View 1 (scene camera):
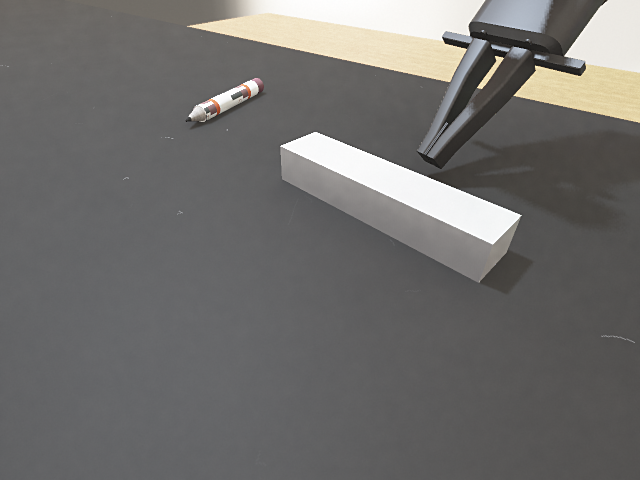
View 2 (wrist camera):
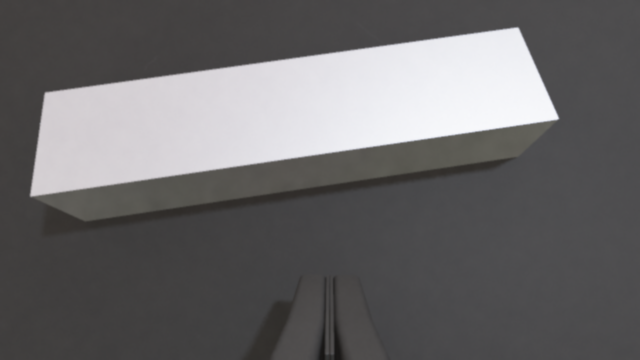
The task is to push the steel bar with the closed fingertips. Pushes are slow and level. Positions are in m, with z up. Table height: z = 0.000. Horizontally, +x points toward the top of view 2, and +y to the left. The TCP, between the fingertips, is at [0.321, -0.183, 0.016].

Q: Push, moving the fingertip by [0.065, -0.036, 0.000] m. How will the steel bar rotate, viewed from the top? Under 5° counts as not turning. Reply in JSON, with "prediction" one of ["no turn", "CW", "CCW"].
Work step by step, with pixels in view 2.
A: The push goes from [329, 301] to [434, 102].
In view 2, it goes mostly up.
The center of mass is at [296, 126].
The push's line passes right of the center of mass.
Pushing up, right of the center of mass, turns it counterclockwise.
Answer: {"prediction": "CCW"}

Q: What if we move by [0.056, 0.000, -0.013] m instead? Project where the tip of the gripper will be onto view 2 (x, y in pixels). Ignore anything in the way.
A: [328, 144]
